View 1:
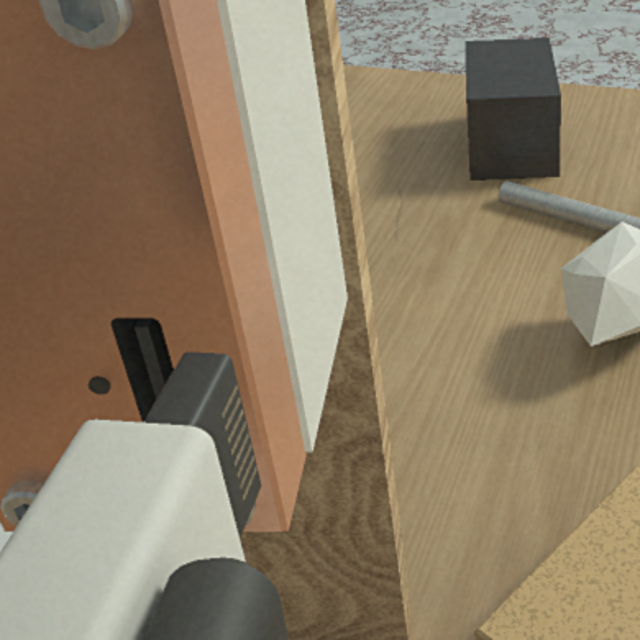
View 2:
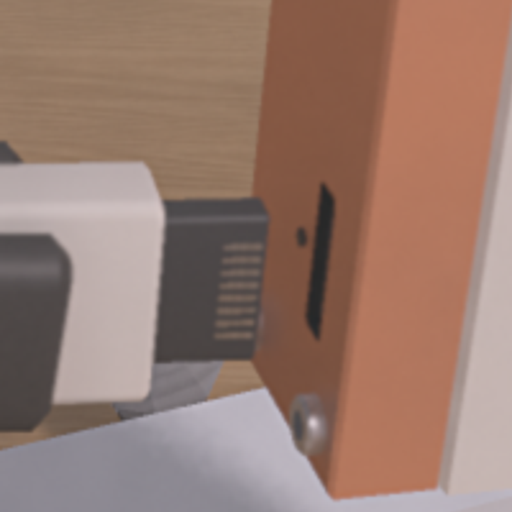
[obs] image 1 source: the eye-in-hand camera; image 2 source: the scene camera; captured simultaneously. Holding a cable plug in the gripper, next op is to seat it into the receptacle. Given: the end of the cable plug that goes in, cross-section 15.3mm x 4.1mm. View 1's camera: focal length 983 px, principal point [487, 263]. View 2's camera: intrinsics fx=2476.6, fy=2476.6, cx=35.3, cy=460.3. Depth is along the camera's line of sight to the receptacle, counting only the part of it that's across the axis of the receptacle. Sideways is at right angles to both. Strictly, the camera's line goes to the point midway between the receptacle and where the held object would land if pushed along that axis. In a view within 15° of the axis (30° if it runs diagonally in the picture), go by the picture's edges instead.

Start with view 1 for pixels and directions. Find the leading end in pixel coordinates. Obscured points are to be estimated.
[224, 422]
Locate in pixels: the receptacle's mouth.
[153, 383]
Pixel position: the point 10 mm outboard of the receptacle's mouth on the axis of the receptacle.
[118, 463]
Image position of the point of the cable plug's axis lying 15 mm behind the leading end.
[152, 572]
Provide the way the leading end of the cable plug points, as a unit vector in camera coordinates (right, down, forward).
[0.12, -0.57, 0.81]
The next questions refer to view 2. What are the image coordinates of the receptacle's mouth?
[320, 262]
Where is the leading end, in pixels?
[258, 279]
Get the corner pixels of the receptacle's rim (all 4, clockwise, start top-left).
[321, 178], [336, 200], [319, 344], [304, 321]
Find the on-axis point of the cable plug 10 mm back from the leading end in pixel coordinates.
[150, 282]
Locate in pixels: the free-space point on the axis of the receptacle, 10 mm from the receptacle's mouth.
[220, 270]
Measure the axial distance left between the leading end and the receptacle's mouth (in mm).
9.9 mm
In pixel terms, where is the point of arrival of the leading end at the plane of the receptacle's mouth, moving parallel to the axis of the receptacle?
[360, 271]
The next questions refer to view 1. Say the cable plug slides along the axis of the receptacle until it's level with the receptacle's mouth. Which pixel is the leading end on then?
[251, 344]
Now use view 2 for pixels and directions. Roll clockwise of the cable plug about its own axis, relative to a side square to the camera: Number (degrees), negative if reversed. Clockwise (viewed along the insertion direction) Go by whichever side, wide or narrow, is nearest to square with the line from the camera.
30
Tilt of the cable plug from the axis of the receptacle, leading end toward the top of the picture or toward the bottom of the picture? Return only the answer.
Down
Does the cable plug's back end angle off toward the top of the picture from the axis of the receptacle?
Yes
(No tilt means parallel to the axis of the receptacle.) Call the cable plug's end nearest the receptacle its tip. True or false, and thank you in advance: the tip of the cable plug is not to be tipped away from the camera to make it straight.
False
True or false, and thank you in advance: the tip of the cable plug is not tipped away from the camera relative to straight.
True
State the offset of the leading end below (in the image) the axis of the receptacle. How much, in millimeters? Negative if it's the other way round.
1.1
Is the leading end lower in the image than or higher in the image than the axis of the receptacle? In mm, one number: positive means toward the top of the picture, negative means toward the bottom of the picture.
-1.1
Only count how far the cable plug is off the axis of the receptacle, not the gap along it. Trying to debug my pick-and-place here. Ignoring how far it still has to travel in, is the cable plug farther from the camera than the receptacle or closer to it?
Closer
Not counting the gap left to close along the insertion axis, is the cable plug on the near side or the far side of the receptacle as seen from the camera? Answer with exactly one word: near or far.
near
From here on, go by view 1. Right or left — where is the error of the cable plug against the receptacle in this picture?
Right
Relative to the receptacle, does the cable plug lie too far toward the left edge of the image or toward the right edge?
It lies too far toward the right edge.
